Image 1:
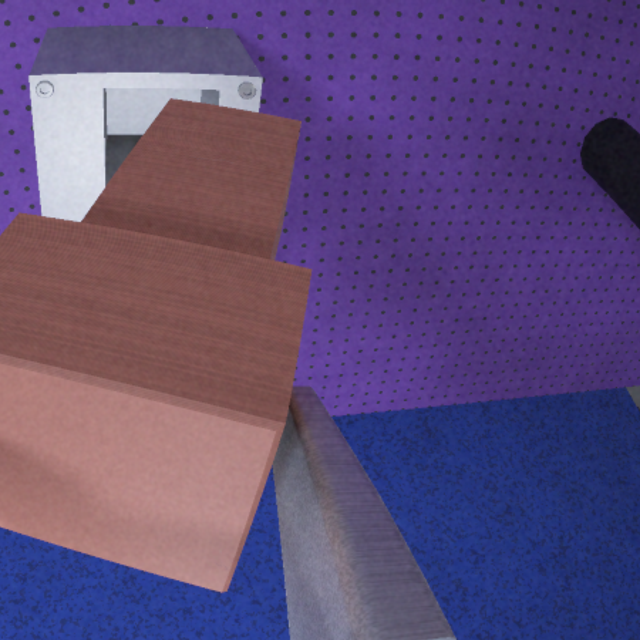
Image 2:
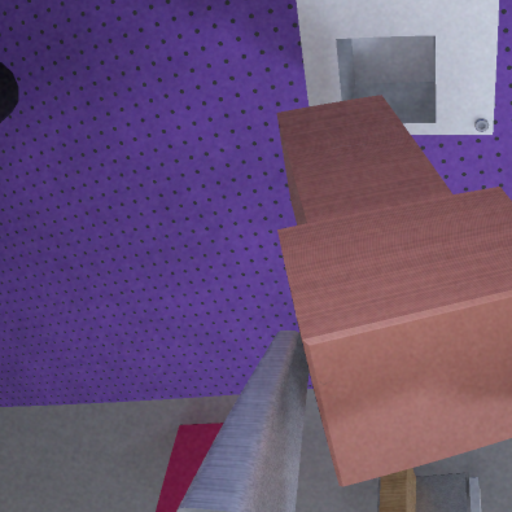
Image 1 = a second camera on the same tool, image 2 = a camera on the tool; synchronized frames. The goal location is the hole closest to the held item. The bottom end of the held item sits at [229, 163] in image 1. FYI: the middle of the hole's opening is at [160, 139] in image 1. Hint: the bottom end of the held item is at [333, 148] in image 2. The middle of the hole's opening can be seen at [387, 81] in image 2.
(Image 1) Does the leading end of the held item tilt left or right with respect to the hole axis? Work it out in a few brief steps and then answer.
Leading end at [229, 163]
50 mm back along its center line: [195, 245]
If it were straight, that would be at [256, 251]
The difference has a component of 58.5 px left
At about 3.83 px/mm, that's 58.5 / 3.83 = 15.3 mm
Its tail end leans asin(15.3 / 50) = 18° that way, so its leading end points right
=> right
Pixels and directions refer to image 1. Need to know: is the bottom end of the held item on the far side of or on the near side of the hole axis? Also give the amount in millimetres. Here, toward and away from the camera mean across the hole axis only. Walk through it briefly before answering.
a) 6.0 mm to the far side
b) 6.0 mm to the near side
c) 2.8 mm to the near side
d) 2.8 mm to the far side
Image 1: leading end at [229, 163], hole at [160, 139]
Image 2: leading end at [333, 148], hole at [387, 81]
Let g be the gap along the axis, d the offset away from image 1's camera, and s the offset to the right in image 1
s ≈ 21.9 mm
In image 1 it looks 10.4 mm out along the axis: 0.42 g + 0.9 d - 0.09 s = 10.4
In image 2 it looks 29.0 mm out along the axis: 0.37 g - 0.84 d + 0.38 s = 29.0
Solving: g = 42.3 mm, d = -6.0 mm
=> b
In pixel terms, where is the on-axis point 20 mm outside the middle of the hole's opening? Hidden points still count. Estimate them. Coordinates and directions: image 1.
[163, 162]
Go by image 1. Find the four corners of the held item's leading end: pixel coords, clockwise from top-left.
[175, 100], [297, 122], [279, 224], [169, 202]
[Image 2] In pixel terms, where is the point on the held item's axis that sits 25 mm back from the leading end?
[346, 178]
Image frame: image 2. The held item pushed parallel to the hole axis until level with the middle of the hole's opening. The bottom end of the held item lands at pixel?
[345, 105]
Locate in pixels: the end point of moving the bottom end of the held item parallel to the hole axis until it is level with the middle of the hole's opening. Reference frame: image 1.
[213, 114]
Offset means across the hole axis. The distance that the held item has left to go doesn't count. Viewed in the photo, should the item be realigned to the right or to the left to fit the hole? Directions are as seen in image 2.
Right
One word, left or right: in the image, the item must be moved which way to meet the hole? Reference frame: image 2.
right
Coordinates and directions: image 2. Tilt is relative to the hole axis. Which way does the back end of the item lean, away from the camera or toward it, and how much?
Toward the camera, 5 degrees.
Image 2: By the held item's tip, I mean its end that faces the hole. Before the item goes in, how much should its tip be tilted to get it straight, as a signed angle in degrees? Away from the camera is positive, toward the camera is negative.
-5°
